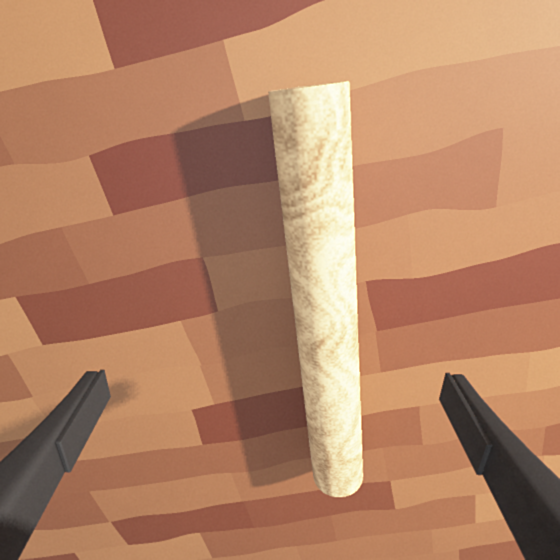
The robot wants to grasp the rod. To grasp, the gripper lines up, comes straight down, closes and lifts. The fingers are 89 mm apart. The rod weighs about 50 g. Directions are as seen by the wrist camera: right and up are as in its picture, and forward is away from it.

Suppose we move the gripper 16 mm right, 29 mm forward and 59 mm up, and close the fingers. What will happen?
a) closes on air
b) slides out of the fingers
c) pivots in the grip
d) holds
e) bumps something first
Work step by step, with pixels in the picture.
Open fingertips: (191, 187) and (452, 190)
Their height above the table: 12 mm
Way in: clear.
The fingers overlap it by 13 mm from their tips.
Width at the pads: 25 mm
Once gripped, the pads press on it about 5° from head-on.
Weight: about 50 g
Center of mass: (326, 327), 56 mm horizontally from the middle of where it's gripped
The pads can hold that.
Answer: d
